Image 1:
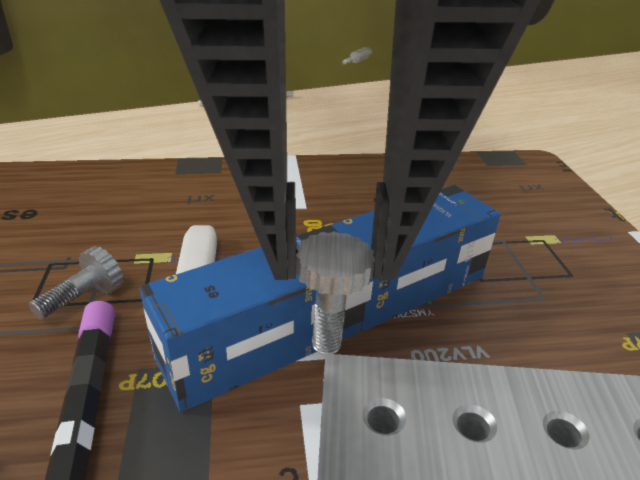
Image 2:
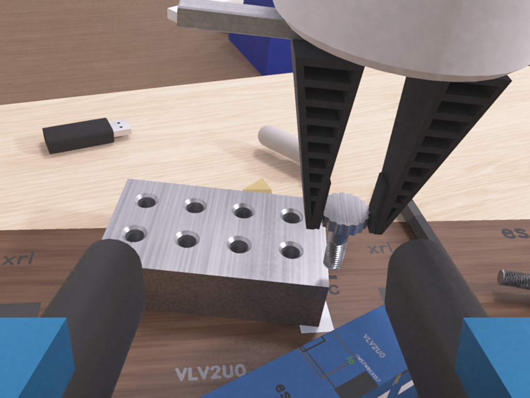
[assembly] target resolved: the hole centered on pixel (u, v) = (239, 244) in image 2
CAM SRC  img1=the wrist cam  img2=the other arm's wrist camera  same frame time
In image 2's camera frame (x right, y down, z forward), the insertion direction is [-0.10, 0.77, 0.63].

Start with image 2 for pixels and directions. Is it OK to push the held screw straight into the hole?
Not yet. Shift the held screw 40.9 mm to the left and 11.0 mm away from the viewer. Then slide it straight in.
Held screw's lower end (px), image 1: (326, 344)
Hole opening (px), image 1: (474, 422)
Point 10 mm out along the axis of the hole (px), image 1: (483, 398)
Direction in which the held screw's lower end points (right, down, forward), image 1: [-0.07, 0.83, 0.56]
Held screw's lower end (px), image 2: (332, 263)
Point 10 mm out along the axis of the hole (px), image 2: (240, 227)
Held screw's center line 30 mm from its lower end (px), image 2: (344, 209)
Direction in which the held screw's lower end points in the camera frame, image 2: [-0.07, 0.76, 0.65]
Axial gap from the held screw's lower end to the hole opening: 9.1 mm
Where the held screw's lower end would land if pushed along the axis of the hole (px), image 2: (328, 278)
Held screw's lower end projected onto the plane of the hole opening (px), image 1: (324, 366)
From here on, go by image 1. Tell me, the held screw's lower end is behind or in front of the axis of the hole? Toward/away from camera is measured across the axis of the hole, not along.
Behind
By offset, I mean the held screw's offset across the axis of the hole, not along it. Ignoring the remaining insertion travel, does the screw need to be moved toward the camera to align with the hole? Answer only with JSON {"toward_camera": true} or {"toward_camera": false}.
{"toward_camera": true}
